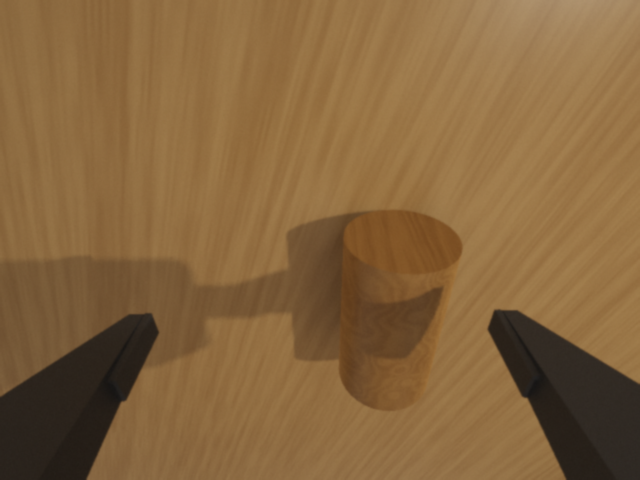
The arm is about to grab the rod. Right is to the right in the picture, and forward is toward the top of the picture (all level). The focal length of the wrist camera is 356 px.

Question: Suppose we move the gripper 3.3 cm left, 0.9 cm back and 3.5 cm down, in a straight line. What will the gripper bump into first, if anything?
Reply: The rod

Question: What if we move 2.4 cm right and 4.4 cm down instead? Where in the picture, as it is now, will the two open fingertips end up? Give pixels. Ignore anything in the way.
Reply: [264, 235] and [507, 232]

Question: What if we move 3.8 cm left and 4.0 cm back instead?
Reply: [74, 406] and [345, 403]
